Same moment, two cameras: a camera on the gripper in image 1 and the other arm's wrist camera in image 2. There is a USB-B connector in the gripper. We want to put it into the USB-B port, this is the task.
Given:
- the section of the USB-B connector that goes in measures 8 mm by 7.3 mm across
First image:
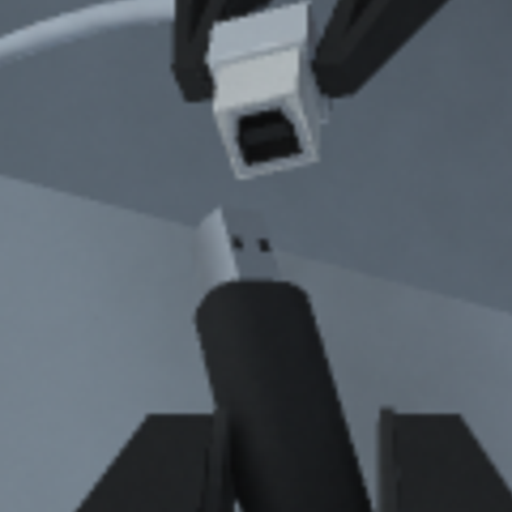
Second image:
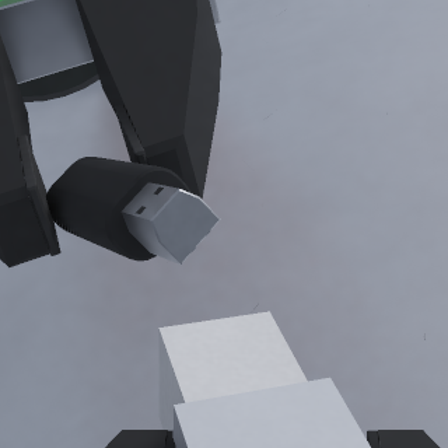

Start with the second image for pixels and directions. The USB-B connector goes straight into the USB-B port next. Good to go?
Not yet. Tilt the USB-B connector's back end 17° right and 17° closer to the camera, pivoting on its leading end. Turn it 38° counterclockwise, as seen from its back end. Move the USB-B connector 3.4 mm left and 1.5 mm farther from the camera. Then guide it straight in.
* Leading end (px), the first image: (229, 227)
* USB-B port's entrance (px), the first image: (266, 136)
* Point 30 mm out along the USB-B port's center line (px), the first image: (254, 260)
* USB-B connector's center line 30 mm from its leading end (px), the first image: (286, 435)
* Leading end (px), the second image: (183, 223)
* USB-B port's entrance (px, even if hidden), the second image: (214, 363)
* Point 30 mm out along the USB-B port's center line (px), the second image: (156, 226)
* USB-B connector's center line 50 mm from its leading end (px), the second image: (76, 192)
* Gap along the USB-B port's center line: 25.5 mm
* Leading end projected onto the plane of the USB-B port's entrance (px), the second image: (238, 339)
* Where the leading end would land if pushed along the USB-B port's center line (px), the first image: (242, 124)
